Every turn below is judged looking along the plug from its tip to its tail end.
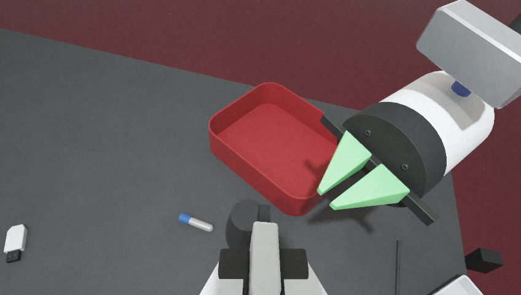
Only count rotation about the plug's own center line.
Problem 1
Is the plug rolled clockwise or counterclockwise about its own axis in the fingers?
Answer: Counterclockwise
